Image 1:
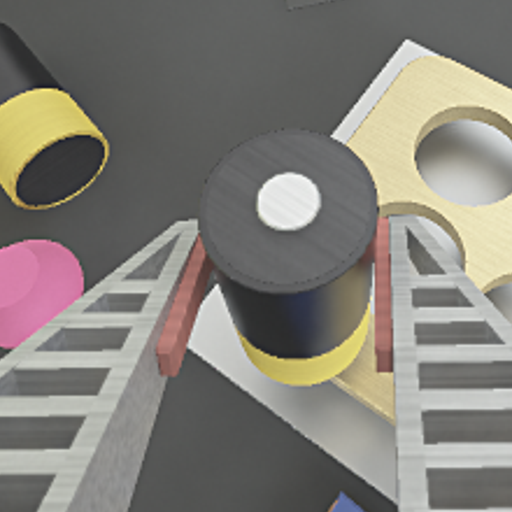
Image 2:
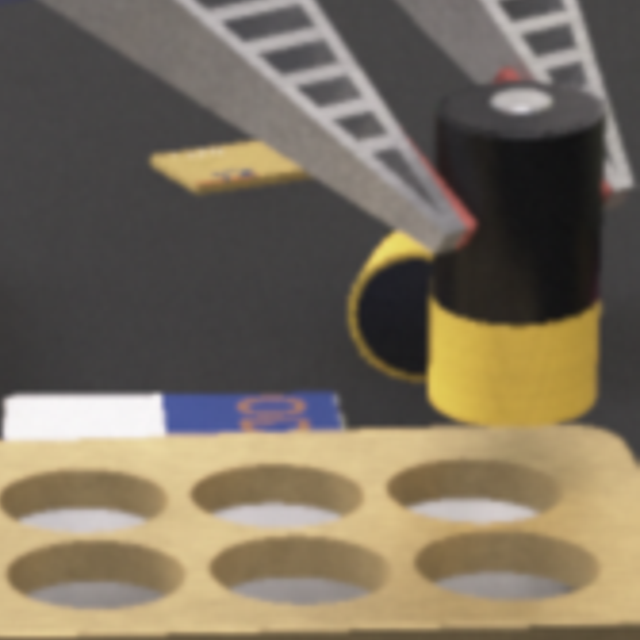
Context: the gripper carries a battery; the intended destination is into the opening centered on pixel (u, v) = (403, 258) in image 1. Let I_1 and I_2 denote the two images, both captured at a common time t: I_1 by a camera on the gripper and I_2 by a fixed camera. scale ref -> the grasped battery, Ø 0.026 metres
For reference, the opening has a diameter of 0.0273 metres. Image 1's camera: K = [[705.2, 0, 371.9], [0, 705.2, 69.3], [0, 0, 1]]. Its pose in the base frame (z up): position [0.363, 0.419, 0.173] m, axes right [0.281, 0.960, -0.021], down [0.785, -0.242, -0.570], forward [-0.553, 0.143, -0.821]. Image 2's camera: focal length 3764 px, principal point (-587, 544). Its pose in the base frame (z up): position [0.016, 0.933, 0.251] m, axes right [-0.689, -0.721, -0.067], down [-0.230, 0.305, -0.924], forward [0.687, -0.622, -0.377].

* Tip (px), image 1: (303, 316)
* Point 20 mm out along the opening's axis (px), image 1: (405, 222)
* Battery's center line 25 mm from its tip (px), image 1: (297, 269)
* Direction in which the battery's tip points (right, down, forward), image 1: [-0.03, 0.60, 0.80]
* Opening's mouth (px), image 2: (474, 489)
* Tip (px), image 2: (512, 396)
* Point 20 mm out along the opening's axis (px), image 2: (479, 371)
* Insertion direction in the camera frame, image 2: [0.07, 0.92, 0.38]
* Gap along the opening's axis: 7 mm
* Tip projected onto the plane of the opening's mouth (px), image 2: (510, 436)
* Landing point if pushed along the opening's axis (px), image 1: (307, 326)
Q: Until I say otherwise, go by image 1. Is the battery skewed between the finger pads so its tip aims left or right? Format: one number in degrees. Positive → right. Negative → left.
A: -3
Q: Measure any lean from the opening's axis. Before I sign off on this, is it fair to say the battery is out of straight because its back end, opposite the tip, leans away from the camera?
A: Yes
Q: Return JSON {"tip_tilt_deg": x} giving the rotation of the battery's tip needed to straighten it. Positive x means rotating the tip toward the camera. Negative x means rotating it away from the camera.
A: {"tip_tilt_deg": -2}
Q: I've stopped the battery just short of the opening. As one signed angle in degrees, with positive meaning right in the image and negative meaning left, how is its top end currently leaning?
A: 3°
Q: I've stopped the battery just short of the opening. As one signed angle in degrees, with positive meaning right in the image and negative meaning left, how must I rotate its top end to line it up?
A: -3°
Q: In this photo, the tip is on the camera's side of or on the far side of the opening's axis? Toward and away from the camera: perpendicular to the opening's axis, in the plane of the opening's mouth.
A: Camera's side
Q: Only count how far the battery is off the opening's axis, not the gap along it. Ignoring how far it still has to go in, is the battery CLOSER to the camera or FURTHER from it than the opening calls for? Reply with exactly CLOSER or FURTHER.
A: CLOSER
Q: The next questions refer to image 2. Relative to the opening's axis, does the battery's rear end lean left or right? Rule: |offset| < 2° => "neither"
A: neither
